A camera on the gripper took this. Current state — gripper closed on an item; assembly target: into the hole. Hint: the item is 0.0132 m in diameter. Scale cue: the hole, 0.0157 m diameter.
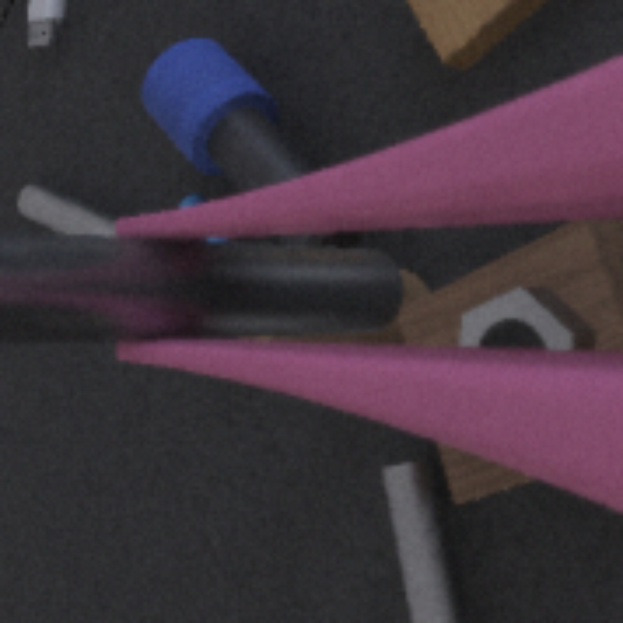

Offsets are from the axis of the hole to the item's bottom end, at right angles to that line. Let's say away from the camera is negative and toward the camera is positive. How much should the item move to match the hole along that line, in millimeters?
+3.6 mm
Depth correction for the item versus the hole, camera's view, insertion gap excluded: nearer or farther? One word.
nearer
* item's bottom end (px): x=370, y=291
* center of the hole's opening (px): x=511, y=361
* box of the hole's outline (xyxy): [476, 318, 548, 403]
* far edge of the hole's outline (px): x=476, y=362
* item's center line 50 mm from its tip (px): x=118, y=288
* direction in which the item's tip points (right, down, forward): [0.74, 0.00, 0.67]
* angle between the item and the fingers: 89.5 degrees
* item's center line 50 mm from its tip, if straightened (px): x=116, y=295
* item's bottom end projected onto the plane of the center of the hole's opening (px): x=490, y=289
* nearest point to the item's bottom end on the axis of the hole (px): x=393, y=375
